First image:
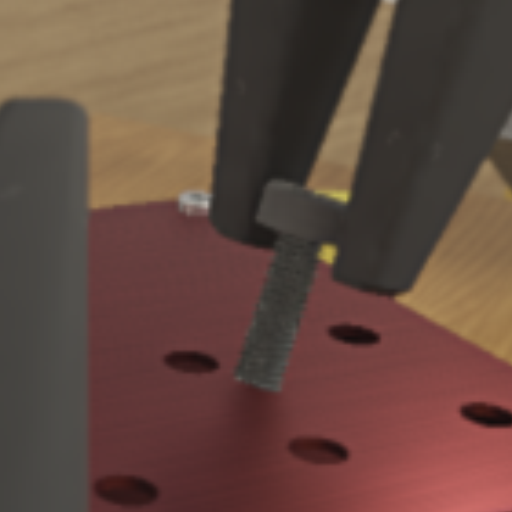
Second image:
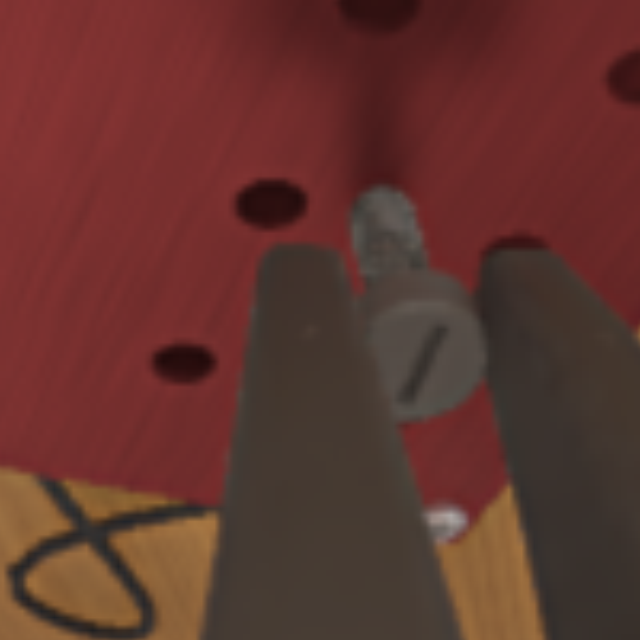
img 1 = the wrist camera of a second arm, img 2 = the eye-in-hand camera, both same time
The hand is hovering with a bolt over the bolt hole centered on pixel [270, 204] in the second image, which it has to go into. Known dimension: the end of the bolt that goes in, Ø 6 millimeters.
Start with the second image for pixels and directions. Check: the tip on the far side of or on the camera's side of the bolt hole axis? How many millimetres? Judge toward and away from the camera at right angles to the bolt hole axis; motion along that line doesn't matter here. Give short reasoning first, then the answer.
The second image: tip at (379, 215), bolt hole at (270, 204)
The first image: tip at (255, 382), bolt hole at (191, 362)
Let g be the gap along the axis, d the offset away from the second image's camera, and s the offset to the right in the second image
s ≈ 9.5 mm
In the second image it looks 1.7 mm out along the axis: 0.74 g + 0.67 d - 0.03 s = 1.7
In the first image it looks -1.5 mm out along the axis: 0.92 g - 0.35 d - 0.18 s = -1.5
Solving: g = 1.0 mm, d = 1.9 mm
Final answer: far side, 1.9 mm
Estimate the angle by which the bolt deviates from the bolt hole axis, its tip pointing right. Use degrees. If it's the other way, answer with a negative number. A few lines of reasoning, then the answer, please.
Tip at (379, 215)
20 mm back along its center line: (415, 344)
If it were straight, that would be at (401, 399)
The difference has a component of 16.8 px right
At about 12.44 px/mm, that's 16.8 / 12.44 = 1.4 mm
Its rear end leans asin(1.4 / 20) = 4° that way, so its tip points left
Final answer: -4
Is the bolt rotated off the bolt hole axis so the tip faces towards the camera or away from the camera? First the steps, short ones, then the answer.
Tip at (379, 215)
20 mm back along its center line: (415, 344)
If it were straight, that would be at (401, 399)
The difference has a component of 43.7 px towards the camera
At about 7.39 px/mm, that's 43.7 / 7.39 = 5.9 mm
Its rear end leans asin(5.9 / 20) = 17° that way, so its tip points away from the camera
Final answer: away
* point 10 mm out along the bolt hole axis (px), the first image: (200, 283)
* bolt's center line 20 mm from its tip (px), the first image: (309, 217)
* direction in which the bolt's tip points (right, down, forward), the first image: [-0.30, 0.95, 0.06]
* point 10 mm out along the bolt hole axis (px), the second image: (276, 291)
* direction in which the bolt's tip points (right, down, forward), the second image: [0.02, -0.53, 0.85]
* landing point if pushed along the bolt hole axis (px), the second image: (378, 207)
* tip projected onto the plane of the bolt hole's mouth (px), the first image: (255, 390)
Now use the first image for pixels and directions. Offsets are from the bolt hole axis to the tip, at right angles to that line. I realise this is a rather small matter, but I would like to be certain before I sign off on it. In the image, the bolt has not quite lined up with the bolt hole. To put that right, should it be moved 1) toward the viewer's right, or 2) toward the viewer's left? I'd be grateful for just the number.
2
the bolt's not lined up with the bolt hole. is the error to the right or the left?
to the right
